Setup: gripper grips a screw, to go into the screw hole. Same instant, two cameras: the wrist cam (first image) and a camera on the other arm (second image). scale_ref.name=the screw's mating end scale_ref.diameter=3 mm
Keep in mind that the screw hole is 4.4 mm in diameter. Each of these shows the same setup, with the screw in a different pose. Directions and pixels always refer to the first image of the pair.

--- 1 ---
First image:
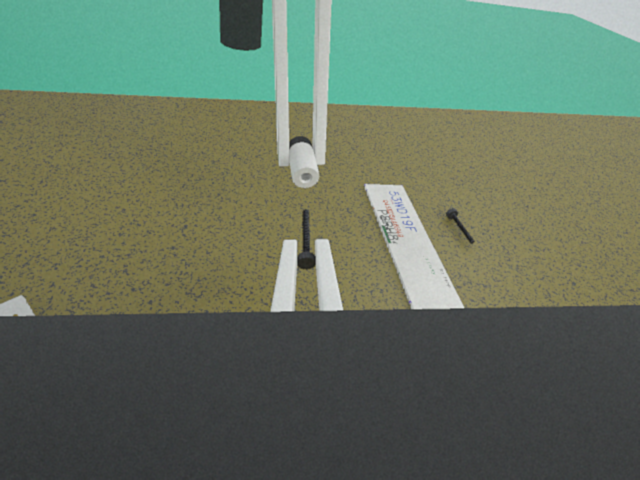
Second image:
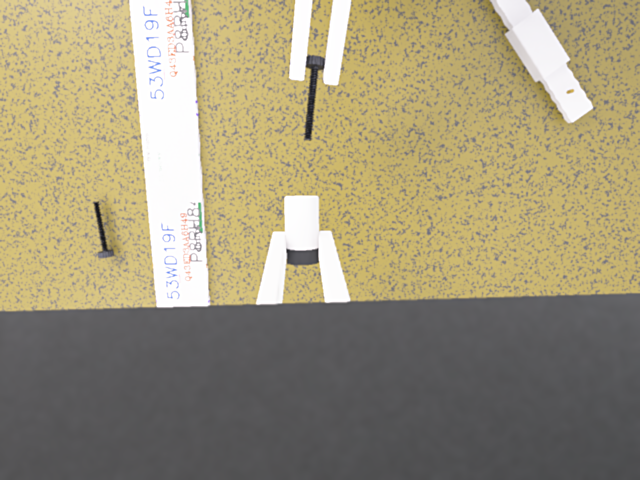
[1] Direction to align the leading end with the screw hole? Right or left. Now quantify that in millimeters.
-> Right, 2.8 mm
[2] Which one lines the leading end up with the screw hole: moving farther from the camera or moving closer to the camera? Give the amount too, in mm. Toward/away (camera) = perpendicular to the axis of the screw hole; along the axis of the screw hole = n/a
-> Closer, 1.1 mm
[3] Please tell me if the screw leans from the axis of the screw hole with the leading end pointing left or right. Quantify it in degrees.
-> Right, 7°
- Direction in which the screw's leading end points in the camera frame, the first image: [-0.03, -0.73, 0.68]

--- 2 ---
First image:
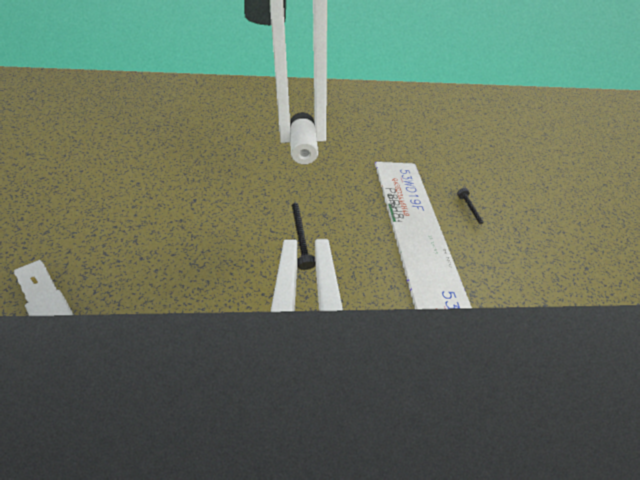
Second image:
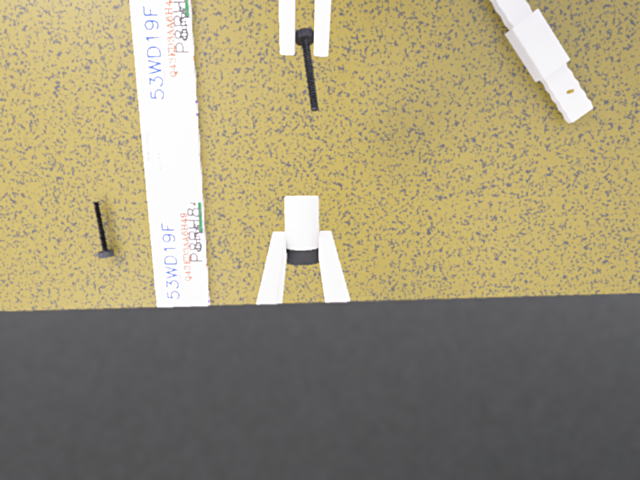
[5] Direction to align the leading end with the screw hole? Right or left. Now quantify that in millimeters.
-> Right, 5.4 mm
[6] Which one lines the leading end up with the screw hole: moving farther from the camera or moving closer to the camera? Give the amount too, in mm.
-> Closer, 1.0 mm
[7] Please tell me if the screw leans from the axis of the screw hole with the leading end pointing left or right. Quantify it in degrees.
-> Left, 7°
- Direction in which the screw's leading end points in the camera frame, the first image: [-0.19, -0.85, 0.49]

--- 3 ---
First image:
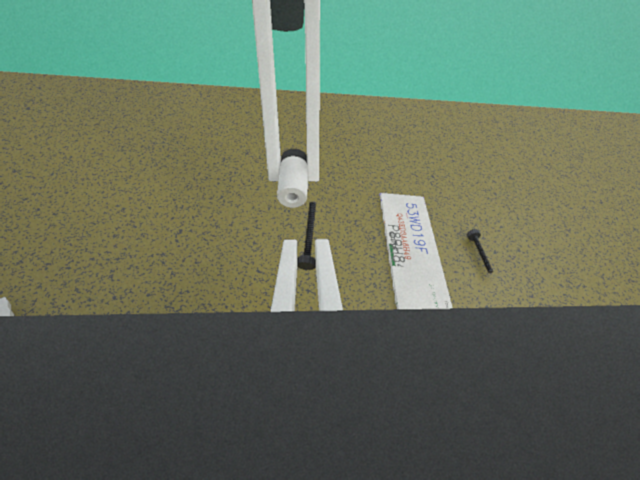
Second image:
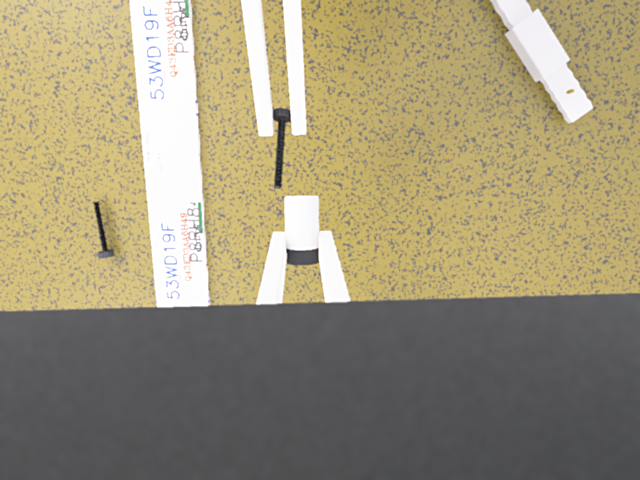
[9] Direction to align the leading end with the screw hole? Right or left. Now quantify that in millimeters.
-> Left, 8.4 mm
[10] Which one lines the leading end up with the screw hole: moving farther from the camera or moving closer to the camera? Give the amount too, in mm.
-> Farther, 0.7 mm
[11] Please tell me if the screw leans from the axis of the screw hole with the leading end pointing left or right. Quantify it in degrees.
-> Right, 4°
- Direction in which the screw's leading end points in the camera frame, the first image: [0.08, -0.88, 0.47]

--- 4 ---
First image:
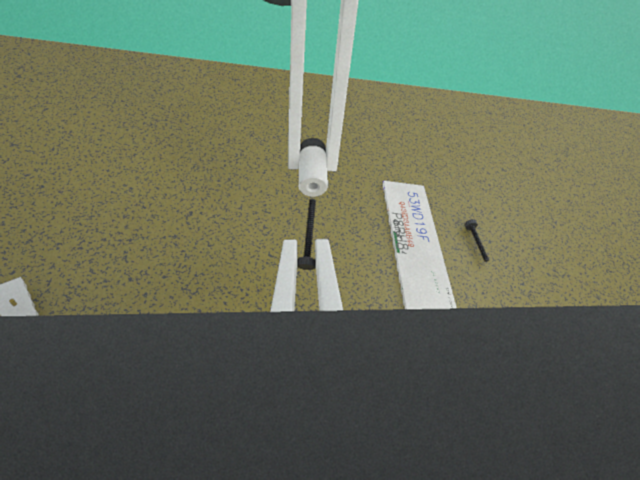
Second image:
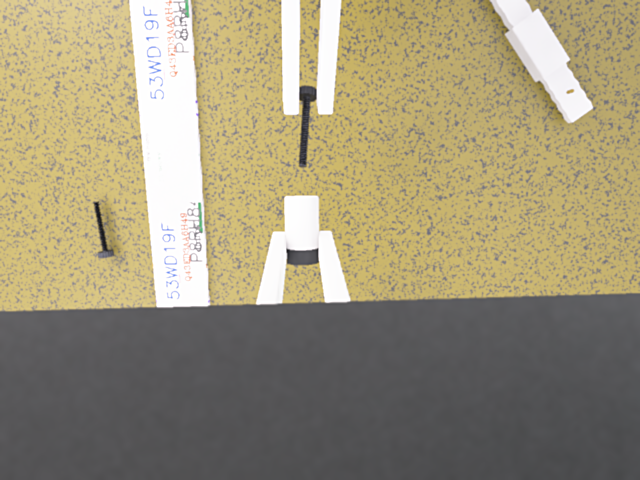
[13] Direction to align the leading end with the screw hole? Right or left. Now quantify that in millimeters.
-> Right, 0.2 mm
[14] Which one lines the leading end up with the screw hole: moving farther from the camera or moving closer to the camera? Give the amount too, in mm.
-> Farther, 3.8 mm
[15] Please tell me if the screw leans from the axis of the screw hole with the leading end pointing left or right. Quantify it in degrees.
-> Right, 6°
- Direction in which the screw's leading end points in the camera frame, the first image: [0.08, -0.92, 0.37]

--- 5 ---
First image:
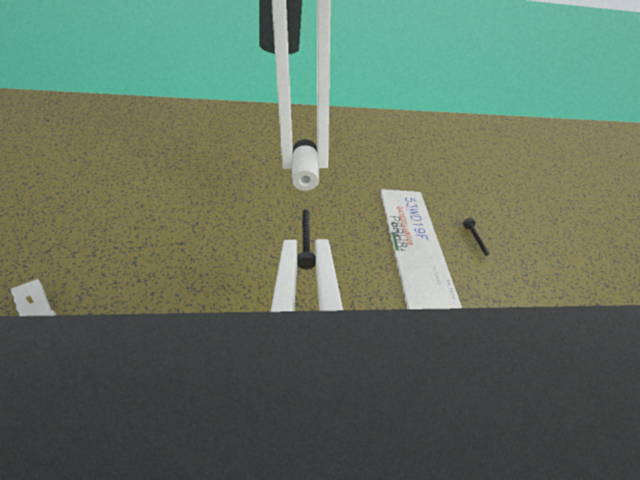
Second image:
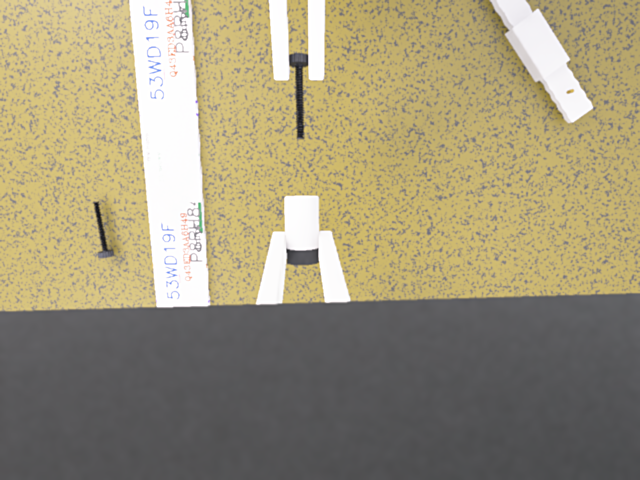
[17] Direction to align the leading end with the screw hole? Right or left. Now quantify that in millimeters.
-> 0.0 mm
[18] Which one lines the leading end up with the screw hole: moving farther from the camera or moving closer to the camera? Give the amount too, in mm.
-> 0.0 mm
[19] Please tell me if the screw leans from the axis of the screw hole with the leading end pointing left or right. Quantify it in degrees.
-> 0°
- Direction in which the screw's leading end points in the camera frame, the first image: [-0.03, -0.73, 0.68]
